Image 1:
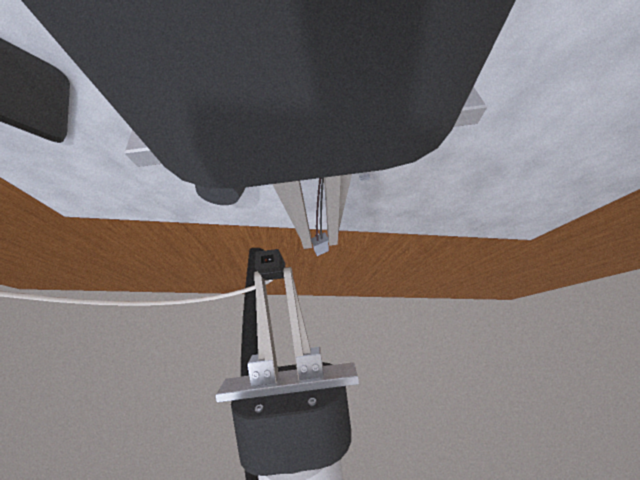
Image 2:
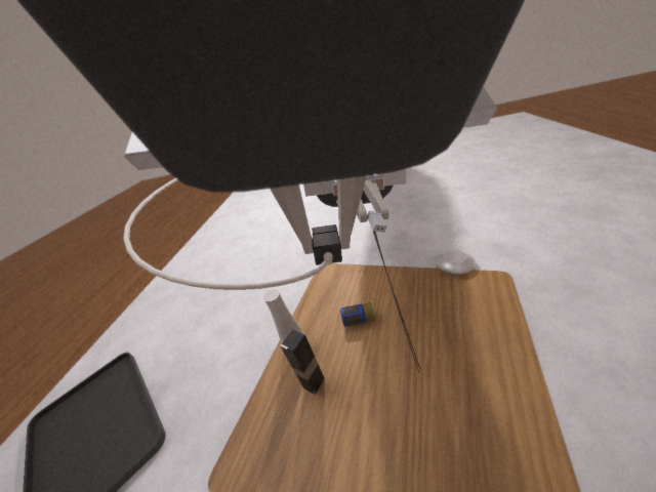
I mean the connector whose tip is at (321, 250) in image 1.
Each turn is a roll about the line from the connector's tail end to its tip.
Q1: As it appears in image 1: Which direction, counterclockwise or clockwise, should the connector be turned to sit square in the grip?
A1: clockwise
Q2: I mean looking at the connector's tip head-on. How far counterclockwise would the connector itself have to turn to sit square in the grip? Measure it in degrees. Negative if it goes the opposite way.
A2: 18
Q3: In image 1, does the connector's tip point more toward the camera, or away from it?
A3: away
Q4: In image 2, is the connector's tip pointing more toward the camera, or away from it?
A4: toward
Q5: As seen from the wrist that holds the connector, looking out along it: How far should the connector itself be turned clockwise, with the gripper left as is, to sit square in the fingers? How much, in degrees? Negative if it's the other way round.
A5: 18
